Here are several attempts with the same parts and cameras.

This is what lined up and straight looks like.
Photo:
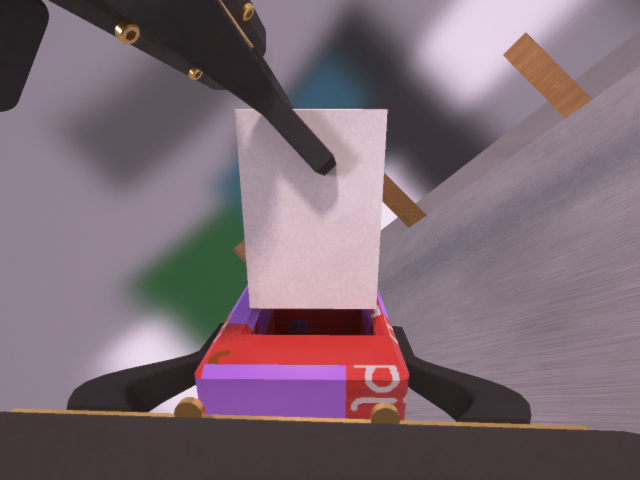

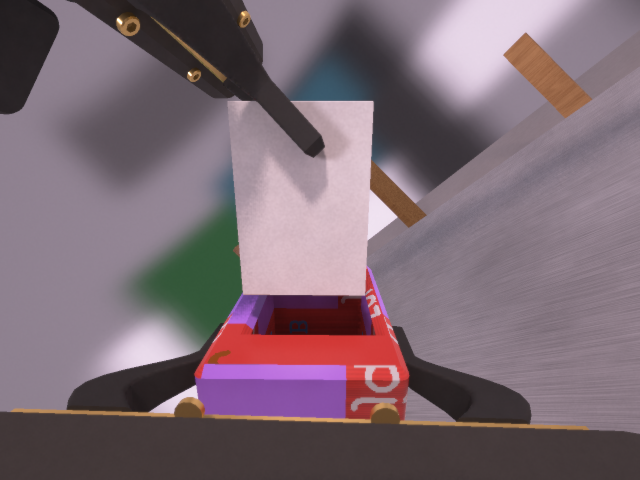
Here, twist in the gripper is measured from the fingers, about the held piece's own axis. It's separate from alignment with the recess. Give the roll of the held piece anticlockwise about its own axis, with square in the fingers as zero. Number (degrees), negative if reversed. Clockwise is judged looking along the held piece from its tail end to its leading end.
0
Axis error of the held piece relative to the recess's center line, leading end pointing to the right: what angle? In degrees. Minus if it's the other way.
0
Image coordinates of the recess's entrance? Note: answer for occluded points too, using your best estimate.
x=315, y=299
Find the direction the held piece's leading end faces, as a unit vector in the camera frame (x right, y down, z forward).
[0.00, 0.96, 0.28]

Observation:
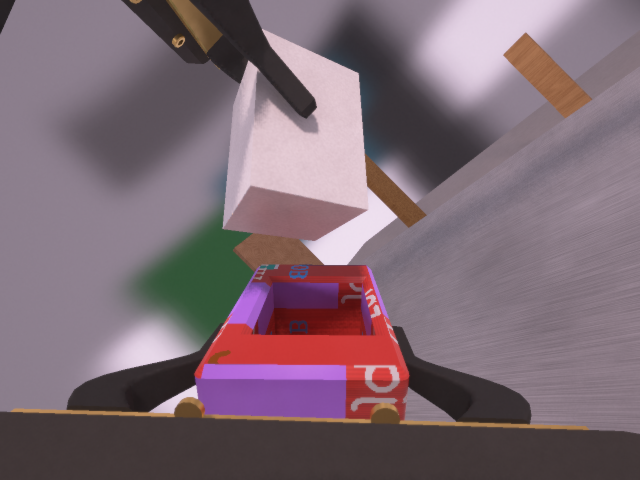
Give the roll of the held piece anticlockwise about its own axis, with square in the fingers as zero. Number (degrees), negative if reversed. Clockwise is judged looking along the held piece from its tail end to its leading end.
19
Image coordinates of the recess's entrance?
x=315, y=299
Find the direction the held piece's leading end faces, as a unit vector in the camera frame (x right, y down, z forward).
[0.02, 0.95, -0.30]

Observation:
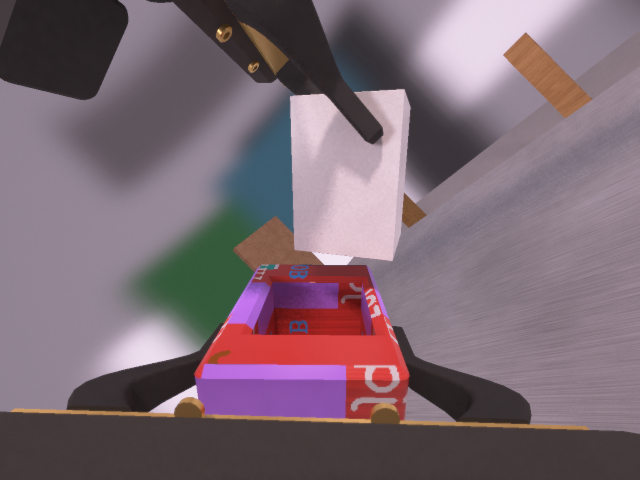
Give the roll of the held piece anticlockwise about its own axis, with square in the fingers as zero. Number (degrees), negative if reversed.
-18
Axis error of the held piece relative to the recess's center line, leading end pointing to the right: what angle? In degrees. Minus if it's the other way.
0
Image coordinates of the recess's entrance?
x=315, y=299
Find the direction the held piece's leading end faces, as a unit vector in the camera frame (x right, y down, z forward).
[0.00, 0.96, 0.28]

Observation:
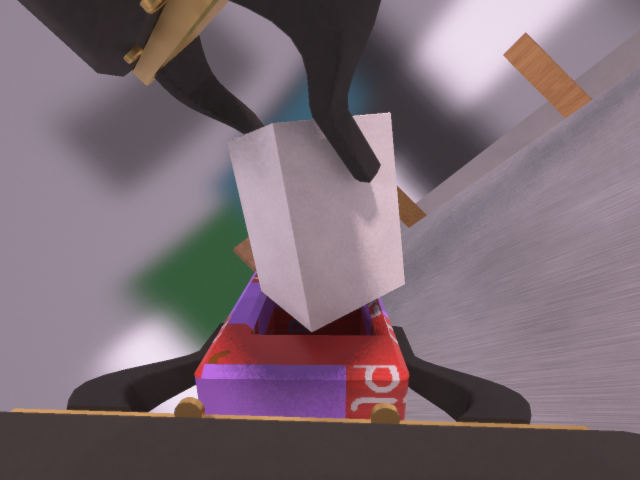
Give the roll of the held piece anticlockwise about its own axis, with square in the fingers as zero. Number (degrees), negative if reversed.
-3
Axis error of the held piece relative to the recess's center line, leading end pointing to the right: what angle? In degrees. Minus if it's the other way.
9
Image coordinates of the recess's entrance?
x=315, y=299
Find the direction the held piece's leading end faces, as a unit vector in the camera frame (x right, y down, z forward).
[0.15, 0.95, 0.27]

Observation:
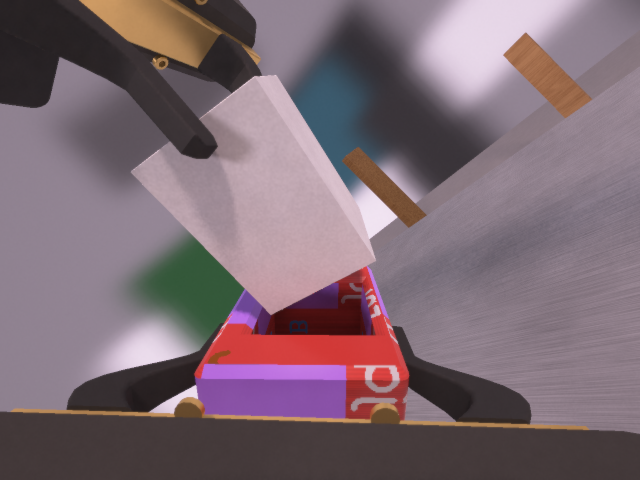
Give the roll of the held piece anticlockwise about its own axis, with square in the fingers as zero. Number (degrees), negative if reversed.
8
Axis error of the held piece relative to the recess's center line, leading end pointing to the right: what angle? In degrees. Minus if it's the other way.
33
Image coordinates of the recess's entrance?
x=315, y=299
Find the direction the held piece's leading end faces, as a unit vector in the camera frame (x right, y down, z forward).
[0.53, 0.73, 0.42]

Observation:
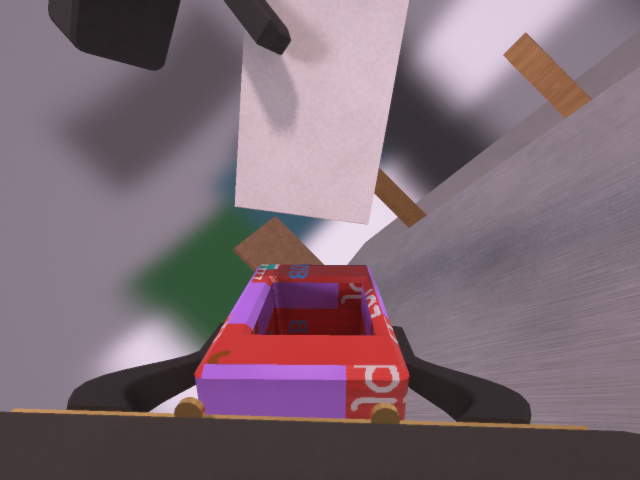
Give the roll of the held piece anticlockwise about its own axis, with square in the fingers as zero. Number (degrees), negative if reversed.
29
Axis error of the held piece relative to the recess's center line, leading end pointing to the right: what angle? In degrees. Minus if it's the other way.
-8
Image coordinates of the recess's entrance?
x=315, y=299
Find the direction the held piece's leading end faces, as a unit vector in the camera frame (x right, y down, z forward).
[-0.14, 0.95, 0.27]

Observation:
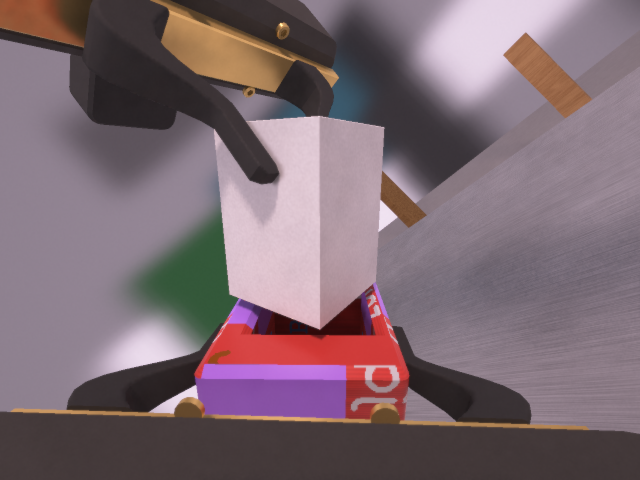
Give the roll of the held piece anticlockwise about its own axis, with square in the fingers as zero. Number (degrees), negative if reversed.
0
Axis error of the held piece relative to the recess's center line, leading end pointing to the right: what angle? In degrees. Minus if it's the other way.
0
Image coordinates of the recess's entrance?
x=315, y=299
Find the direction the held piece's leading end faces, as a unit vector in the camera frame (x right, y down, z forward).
[0.00, 0.96, 0.28]
